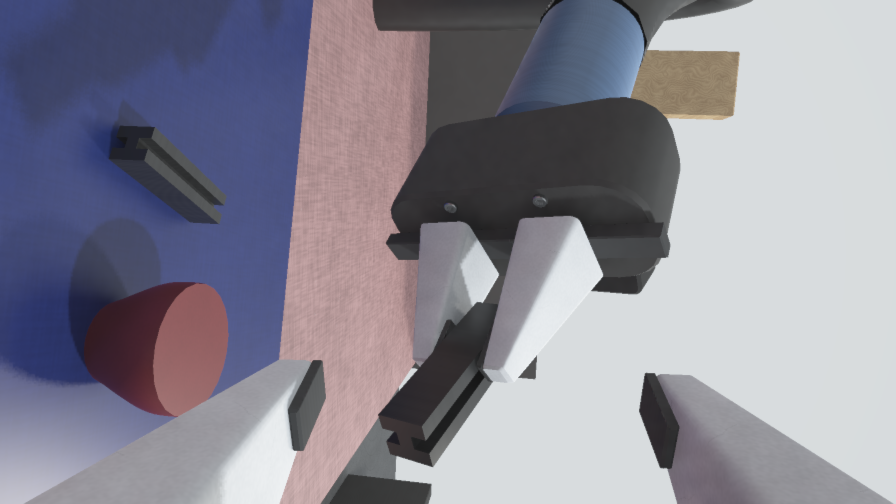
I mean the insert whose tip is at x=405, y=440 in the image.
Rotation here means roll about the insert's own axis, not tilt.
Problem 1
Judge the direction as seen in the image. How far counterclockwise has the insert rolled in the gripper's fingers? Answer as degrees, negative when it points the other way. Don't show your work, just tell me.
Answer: -5.3

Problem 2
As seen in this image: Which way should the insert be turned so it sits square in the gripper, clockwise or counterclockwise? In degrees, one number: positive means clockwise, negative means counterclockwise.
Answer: -5.3
